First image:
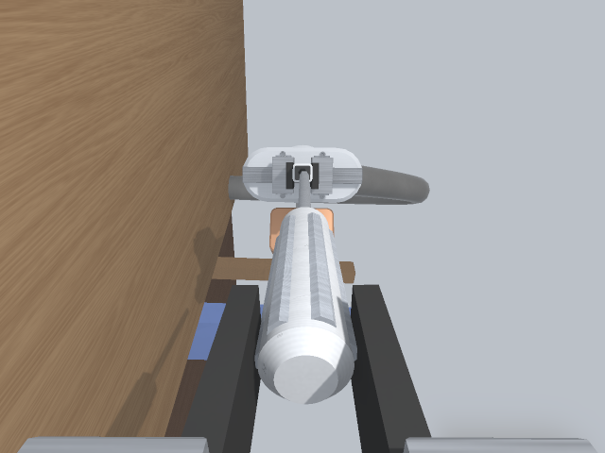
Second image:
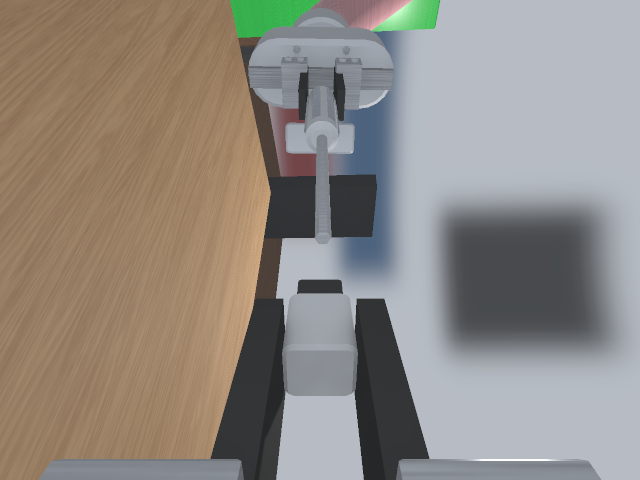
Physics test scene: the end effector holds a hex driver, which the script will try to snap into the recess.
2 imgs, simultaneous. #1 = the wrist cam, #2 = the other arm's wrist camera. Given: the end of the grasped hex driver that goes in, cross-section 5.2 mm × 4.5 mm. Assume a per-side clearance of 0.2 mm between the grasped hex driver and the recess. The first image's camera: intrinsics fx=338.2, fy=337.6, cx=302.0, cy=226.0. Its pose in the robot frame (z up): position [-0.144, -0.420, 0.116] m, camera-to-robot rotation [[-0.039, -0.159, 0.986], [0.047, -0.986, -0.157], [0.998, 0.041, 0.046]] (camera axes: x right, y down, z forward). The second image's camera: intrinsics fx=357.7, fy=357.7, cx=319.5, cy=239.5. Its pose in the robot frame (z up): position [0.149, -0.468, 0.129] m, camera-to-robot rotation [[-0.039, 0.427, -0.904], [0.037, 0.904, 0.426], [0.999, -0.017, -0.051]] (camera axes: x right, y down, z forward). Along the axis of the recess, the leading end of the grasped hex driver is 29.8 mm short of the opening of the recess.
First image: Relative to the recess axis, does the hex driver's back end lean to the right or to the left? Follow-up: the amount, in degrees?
0°

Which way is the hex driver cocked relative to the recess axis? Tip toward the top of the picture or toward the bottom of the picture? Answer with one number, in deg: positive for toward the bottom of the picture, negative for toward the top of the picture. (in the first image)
-13

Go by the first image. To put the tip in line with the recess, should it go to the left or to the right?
Left

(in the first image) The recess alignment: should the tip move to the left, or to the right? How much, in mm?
1.0 mm left

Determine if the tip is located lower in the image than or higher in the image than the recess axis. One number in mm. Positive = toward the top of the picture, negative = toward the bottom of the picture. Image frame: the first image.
-1.2

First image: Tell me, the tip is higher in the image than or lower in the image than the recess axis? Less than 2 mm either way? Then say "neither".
neither
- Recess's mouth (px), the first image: (302, 172)
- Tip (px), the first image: (304, 175)
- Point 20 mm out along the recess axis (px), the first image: (302, 172)
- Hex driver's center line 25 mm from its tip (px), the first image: (304, 186)
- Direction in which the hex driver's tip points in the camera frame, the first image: [0.00, -0.37, 0.93]
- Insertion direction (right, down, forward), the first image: [0.00, -0.16, 0.99]
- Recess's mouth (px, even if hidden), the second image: (319, 296)
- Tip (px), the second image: (323, 238)
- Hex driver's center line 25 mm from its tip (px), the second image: (322, 197)
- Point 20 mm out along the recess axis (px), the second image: (319, 256)
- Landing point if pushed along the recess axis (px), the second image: (324, 292)
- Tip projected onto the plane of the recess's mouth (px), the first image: (304, 174)

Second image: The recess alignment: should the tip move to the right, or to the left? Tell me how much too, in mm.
1.0 mm left

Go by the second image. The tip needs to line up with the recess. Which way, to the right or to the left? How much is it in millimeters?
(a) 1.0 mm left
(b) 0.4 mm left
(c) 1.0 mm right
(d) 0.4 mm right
a
